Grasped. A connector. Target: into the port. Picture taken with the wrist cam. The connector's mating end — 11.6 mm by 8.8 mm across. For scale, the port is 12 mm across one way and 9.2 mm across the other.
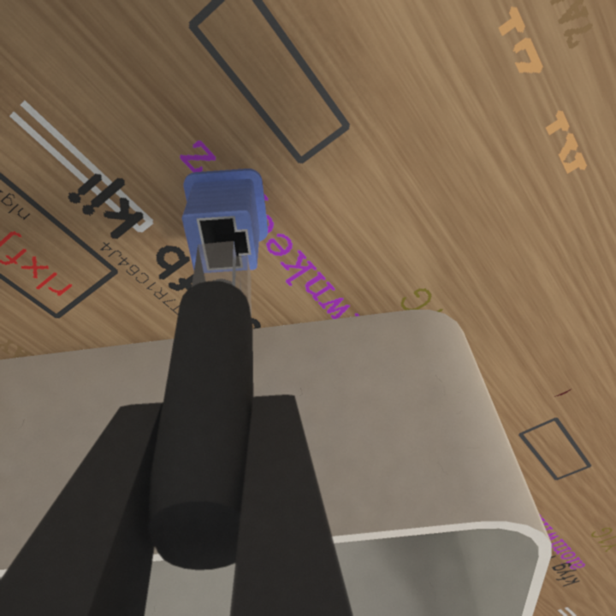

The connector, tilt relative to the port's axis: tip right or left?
Left

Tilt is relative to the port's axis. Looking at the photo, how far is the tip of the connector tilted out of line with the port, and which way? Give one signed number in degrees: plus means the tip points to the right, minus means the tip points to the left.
-3°

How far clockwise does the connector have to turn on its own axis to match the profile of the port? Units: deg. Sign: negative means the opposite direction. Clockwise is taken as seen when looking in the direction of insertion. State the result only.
0

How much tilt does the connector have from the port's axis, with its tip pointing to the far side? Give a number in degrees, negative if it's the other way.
1

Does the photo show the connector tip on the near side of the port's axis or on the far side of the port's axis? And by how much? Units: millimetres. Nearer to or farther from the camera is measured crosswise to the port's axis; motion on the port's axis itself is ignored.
Near side, 3 mm

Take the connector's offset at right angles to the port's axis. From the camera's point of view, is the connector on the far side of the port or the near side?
The near side

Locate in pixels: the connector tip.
(220, 268)

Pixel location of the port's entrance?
(220, 244)

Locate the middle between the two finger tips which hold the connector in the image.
(211, 410)

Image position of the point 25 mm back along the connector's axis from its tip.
(214, 357)

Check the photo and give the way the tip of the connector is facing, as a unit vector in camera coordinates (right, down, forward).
[-0.09, -0.61, 0.79]

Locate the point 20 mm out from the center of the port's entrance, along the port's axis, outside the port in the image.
(210, 299)

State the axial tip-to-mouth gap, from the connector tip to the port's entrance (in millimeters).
14 mm

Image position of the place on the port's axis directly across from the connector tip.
(213, 281)

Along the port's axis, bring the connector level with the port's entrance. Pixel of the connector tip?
(227, 232)
